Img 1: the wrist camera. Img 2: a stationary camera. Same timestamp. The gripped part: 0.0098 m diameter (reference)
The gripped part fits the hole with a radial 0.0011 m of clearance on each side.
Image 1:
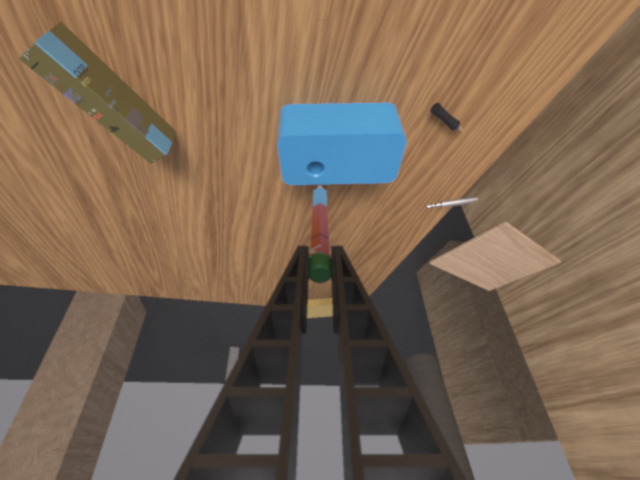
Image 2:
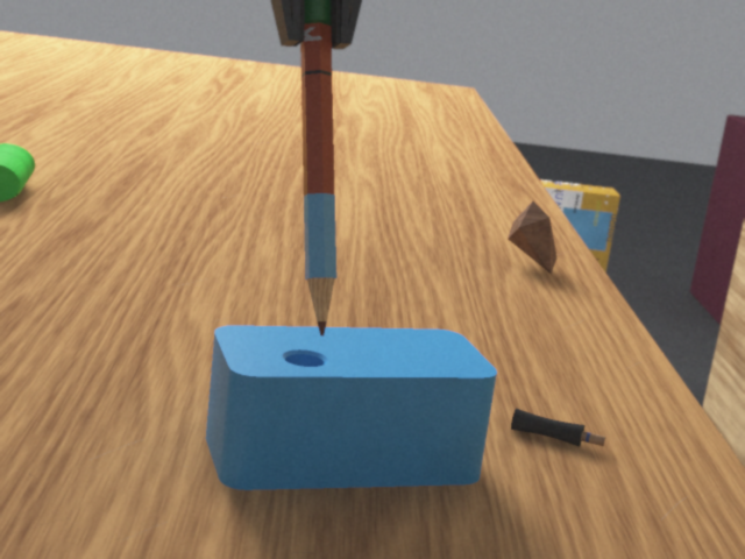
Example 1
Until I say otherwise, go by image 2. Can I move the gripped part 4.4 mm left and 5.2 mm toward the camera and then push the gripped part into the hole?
Not yet. That move goes the wrong way. Swing the gripped part's rear end 8 degrees right and 22 degrees toward the camera, pivoting on its leading end. Move the gripped part 4.4 mm left and 5.2 mm away from the camera. Then push it straight in.
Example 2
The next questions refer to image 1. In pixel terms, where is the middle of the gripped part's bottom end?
(319, 185)
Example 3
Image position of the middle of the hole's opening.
(315, 169)
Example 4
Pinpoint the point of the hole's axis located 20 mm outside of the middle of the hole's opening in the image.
(316, 189)
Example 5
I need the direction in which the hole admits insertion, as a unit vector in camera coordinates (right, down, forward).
[-0.03, -0.81, 0.59]
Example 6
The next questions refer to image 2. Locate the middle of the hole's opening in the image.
(305, 358)
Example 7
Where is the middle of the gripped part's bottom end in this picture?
(322, 336)
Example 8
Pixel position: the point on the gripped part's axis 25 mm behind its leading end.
(320, 252)
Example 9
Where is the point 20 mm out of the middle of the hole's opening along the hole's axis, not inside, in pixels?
(312, 295)
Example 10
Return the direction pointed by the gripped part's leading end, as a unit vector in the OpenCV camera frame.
[0.03, 1.00, -0.09]
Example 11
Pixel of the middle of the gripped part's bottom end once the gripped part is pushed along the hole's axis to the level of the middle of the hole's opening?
(318, 365)
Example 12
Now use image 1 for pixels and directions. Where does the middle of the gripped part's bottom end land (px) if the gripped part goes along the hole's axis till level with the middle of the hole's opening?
(319, 175)
